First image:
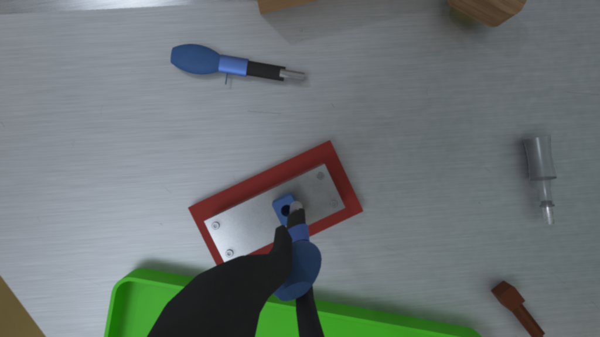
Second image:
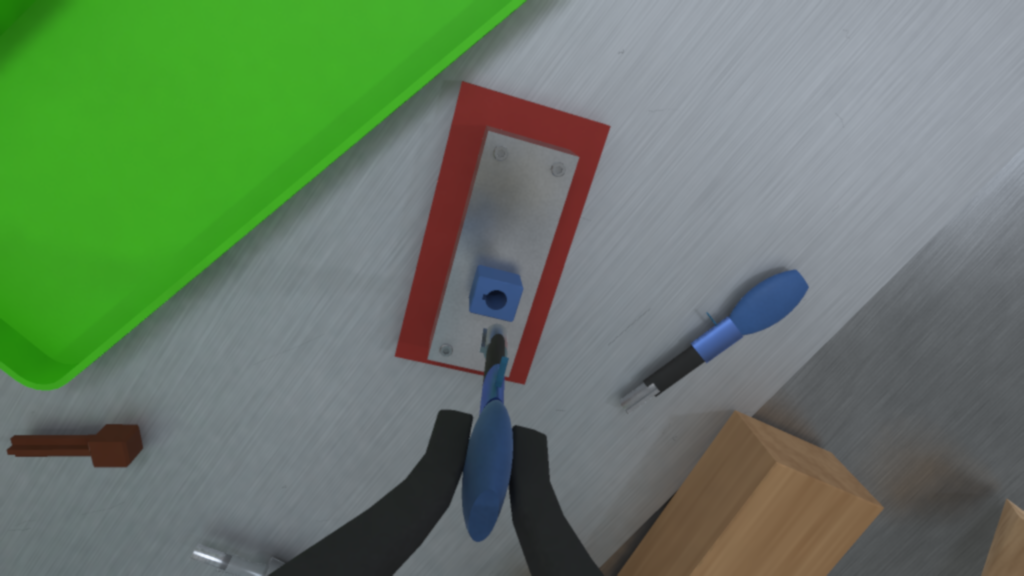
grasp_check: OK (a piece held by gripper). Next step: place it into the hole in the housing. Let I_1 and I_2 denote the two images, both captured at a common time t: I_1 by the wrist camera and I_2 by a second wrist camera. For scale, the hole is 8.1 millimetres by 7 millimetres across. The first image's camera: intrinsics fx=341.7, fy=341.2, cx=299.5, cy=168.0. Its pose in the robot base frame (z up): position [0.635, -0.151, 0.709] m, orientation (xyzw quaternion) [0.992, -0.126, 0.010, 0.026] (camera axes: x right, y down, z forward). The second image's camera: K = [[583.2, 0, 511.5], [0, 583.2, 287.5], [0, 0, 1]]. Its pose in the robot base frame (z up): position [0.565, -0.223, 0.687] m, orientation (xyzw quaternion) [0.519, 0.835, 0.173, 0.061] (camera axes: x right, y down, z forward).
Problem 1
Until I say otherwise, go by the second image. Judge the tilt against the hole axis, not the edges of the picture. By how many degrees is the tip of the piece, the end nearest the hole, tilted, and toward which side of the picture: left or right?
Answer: 4° to the right
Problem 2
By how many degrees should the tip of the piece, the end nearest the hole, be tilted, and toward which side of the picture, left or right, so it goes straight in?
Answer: 4° to the left
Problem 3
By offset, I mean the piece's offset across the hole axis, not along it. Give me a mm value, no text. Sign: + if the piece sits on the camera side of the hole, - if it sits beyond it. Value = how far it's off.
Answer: -7
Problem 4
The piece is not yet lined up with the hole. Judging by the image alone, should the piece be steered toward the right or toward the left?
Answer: Toward the right
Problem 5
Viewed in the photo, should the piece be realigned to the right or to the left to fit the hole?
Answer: Right
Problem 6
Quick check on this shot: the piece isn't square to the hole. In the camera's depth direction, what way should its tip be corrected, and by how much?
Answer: Toward the camera, 6°
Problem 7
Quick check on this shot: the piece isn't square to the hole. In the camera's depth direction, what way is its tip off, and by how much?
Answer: Away from the camera, 6°
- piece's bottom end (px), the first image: (296, 206)
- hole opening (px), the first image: (286, 210)
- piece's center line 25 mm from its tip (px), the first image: (296, 221)
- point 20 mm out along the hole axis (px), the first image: (286, 217)
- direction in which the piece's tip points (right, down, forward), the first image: [-0.01, -0.17, 0.99]
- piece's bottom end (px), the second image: (496, 333)
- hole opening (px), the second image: (496, 300)
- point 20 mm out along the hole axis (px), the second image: (499, 325)
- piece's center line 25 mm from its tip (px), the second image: (494, 365)
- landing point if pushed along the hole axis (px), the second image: (495, 318)
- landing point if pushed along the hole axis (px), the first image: (295, 203)
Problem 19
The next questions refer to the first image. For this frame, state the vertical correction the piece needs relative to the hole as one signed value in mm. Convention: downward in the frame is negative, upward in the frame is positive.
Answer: -4 mm
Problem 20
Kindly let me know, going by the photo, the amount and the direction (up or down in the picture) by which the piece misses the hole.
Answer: Up, 4 mm
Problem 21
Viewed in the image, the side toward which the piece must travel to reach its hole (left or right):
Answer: Left
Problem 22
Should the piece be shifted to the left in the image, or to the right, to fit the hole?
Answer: It should be shifted to the left.
